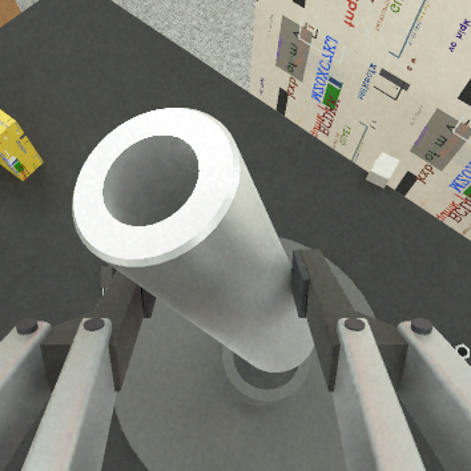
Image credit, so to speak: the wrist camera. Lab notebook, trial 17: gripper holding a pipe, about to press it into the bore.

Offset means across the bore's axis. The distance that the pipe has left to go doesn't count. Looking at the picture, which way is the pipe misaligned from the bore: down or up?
Up

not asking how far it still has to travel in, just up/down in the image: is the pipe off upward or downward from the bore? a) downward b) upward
b

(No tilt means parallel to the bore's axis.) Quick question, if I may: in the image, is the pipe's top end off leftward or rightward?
It is off 17° leftward.
